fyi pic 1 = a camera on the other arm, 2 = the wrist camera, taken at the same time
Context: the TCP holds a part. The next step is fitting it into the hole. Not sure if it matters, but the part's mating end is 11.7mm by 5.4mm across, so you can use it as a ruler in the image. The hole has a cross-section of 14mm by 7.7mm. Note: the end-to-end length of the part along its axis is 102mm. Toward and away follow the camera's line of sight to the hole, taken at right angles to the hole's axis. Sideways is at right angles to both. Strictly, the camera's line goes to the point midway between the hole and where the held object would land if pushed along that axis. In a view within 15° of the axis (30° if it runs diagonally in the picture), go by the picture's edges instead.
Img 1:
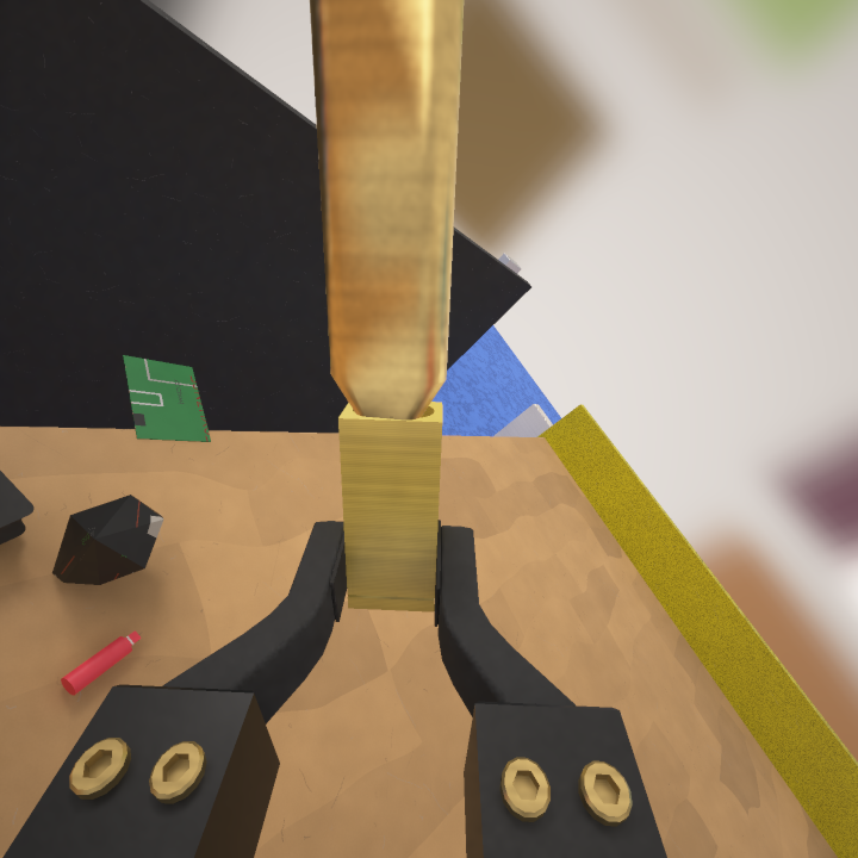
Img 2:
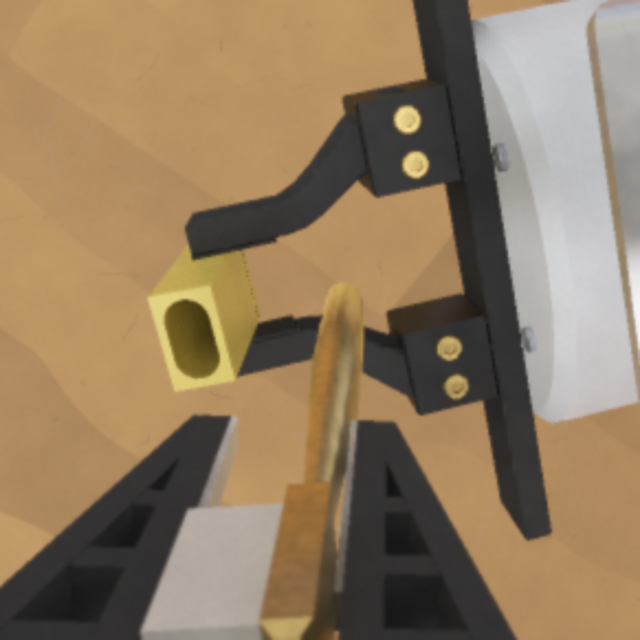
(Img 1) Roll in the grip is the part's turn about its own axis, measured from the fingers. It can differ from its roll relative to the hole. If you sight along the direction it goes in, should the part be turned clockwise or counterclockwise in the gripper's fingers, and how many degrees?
Clockwise, 6 degrees
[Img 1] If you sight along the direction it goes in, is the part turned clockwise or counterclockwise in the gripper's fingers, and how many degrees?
Counterclockwise, 6 degrees
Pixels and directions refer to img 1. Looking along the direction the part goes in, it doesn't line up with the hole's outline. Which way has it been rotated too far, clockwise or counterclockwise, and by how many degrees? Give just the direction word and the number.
clockwise 7
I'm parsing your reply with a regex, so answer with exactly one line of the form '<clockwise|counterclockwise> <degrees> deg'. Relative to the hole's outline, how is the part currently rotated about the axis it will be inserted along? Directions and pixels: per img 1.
clockwise 7 deg
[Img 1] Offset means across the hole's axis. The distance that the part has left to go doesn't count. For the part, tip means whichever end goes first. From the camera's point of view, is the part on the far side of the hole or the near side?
The near side
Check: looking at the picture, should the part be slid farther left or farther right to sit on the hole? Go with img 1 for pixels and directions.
Farther right
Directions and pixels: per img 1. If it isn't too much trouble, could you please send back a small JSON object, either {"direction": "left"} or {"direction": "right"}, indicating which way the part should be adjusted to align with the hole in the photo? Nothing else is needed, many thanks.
{"direction": "right"}
